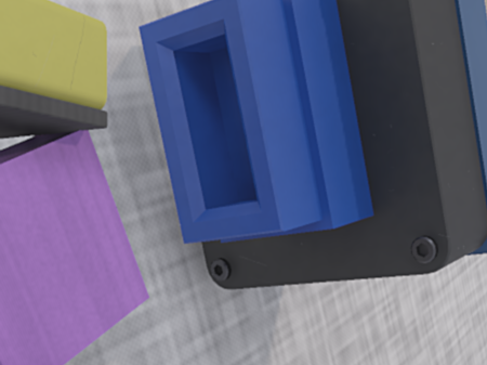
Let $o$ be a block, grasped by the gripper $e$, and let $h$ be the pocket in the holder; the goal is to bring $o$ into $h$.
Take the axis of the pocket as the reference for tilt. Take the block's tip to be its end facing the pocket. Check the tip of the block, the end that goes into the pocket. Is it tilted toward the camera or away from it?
Away from it
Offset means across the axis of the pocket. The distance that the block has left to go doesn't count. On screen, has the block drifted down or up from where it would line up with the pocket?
Down
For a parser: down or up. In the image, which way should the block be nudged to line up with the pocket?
up
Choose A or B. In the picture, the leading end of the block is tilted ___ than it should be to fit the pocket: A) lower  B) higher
B
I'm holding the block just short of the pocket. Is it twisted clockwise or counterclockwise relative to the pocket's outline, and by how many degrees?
Clockwise, 5 degrees.
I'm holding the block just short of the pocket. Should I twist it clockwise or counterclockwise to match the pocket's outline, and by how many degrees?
Counterclockwise, 5 degrees.
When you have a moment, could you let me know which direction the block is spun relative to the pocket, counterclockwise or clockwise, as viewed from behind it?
Clockwise
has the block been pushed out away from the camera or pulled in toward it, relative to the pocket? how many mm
pushed out away from the camera, 1.3 mm
